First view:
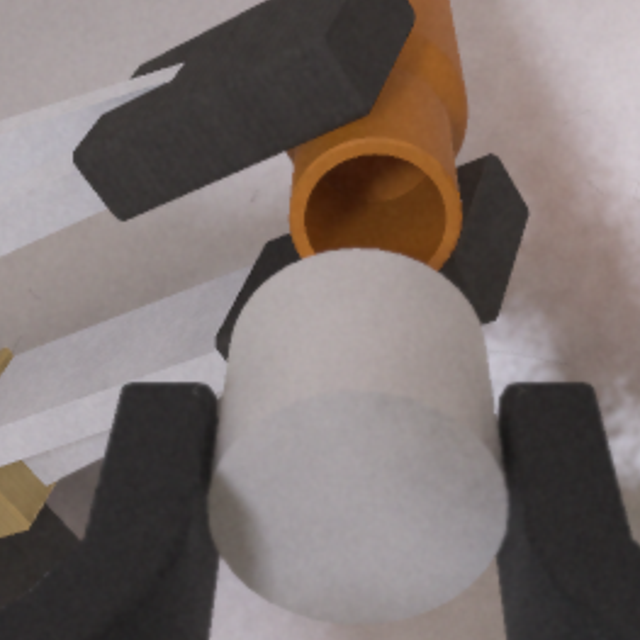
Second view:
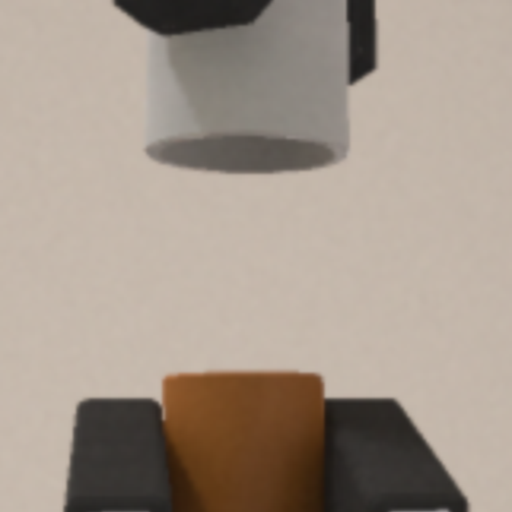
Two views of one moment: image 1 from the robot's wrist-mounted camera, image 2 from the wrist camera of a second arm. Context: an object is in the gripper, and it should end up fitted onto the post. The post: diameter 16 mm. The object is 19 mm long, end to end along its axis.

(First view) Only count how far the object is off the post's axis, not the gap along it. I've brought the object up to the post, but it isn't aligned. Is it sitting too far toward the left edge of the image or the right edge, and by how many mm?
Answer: The left edge, 1.6 mm
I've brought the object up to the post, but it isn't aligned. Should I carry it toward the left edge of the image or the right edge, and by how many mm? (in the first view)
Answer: The right edge, 1.6 mm
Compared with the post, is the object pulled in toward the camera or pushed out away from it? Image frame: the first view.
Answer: Pushed out
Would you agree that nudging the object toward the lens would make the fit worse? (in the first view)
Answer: No
